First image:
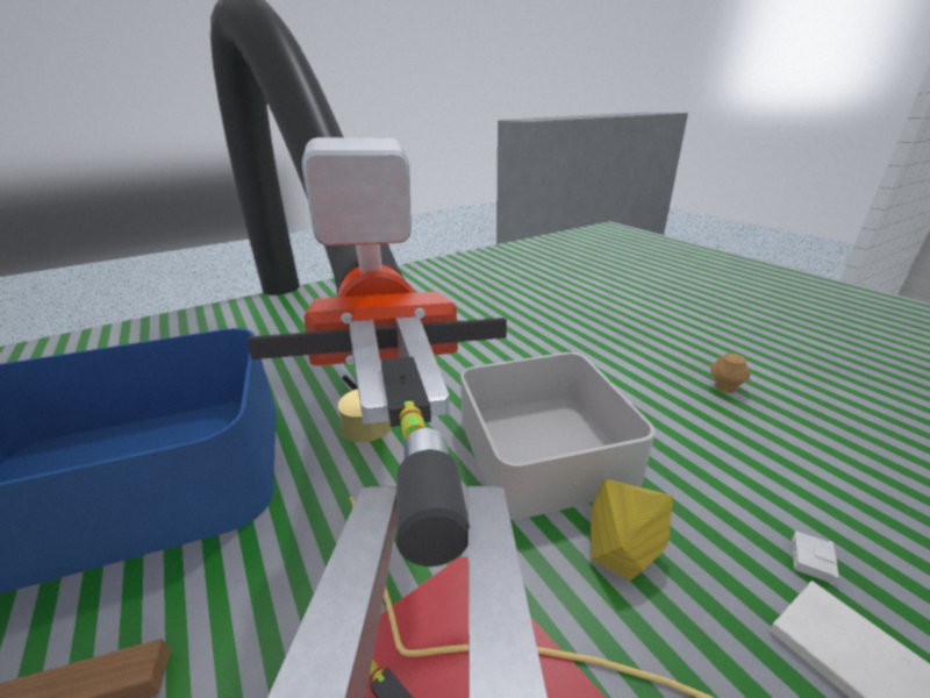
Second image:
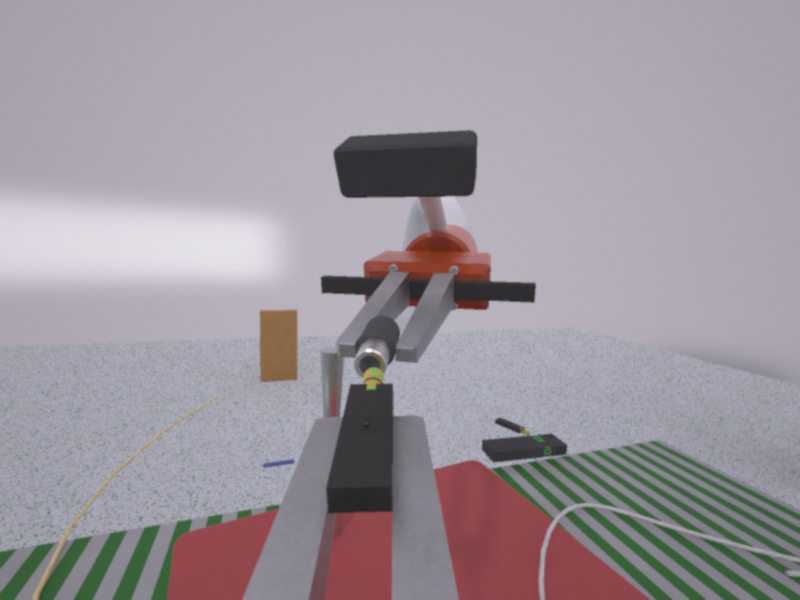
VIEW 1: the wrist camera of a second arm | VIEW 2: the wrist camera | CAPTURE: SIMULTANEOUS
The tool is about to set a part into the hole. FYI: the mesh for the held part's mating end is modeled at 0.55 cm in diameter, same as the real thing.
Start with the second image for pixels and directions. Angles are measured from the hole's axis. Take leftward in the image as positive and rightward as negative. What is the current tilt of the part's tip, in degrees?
5.5°
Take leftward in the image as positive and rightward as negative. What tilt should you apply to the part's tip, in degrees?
-5.5°
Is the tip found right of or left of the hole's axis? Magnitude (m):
0.0021 m right
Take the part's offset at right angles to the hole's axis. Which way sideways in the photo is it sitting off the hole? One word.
right
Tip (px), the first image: [415, 434]
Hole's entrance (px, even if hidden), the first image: [425, 445]
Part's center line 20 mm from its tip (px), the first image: [405, 397]
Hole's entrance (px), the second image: [369, 365]
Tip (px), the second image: [373, 376]
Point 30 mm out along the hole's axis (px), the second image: [346, 425]
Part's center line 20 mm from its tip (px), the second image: [369, 417]
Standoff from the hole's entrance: 0.0059 m
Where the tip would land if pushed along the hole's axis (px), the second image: [377, 367]
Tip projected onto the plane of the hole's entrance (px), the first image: [416, 448]
